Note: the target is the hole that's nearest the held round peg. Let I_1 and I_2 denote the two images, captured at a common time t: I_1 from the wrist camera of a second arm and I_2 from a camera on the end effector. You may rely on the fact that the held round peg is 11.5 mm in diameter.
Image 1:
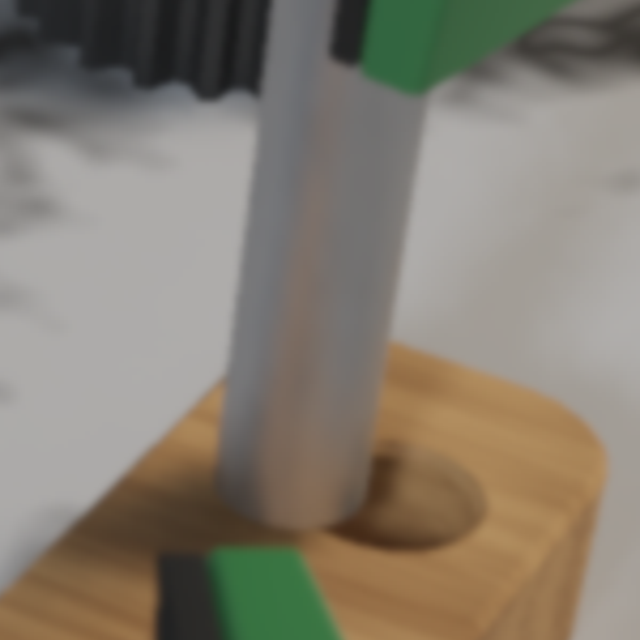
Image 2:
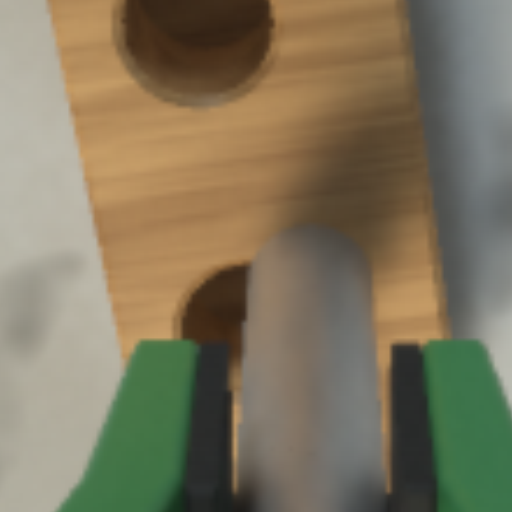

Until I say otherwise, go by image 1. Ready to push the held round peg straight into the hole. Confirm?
No. Move the held round peg 7.5 mm to the right and 2.2 mm away from the viewer. Then guide it straight in.
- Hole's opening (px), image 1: (388,494)
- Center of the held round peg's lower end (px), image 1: (288,484)
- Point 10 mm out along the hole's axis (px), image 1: (406,383)
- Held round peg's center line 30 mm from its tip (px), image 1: (339,131)
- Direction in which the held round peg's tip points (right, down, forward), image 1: [-0.04, 0.78, 0.62]
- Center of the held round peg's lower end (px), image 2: (310,282)
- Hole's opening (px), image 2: (252,333)
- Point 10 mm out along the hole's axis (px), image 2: (249,377)
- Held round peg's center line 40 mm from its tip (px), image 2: (310,483)
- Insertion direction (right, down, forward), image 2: [0.00, -0.45, 0.89]
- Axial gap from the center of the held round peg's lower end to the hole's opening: 1.1 mm
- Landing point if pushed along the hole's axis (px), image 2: (310,278)
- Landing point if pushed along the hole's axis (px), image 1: (286,496)
